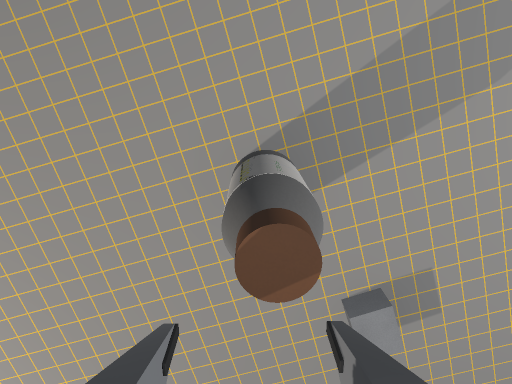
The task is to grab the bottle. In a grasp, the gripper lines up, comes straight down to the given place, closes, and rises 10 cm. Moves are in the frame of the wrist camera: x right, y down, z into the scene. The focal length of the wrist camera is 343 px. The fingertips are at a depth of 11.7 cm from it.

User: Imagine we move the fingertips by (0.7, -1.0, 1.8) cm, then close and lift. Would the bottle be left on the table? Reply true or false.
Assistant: true
